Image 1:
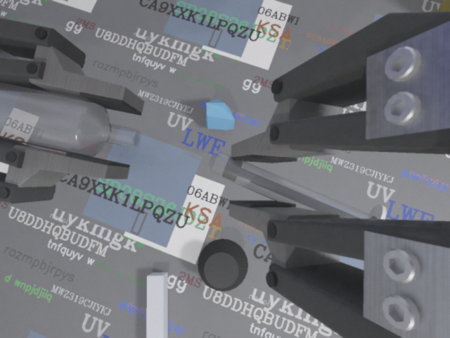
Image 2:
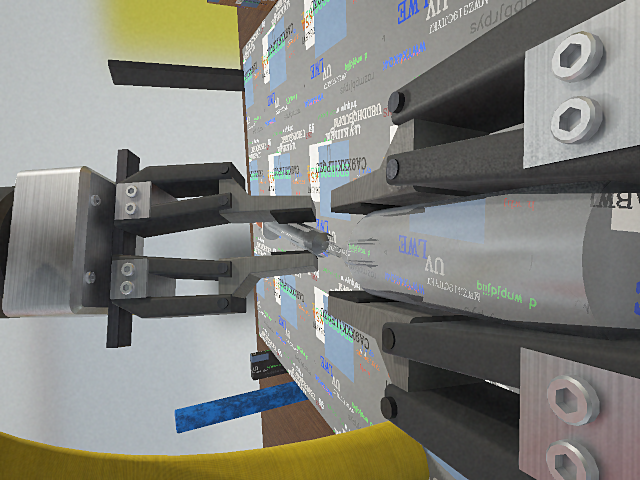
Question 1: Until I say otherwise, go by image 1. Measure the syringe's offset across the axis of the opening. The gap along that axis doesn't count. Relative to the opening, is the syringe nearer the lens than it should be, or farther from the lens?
Farther
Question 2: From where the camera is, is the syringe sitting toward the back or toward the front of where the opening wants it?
back
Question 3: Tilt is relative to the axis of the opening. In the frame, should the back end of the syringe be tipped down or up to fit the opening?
up
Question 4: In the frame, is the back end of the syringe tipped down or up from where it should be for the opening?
down
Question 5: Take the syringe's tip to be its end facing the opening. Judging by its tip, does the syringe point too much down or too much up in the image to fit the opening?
up
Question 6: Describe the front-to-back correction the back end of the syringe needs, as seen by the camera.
Leaning away from the camera
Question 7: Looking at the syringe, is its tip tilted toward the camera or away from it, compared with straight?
away
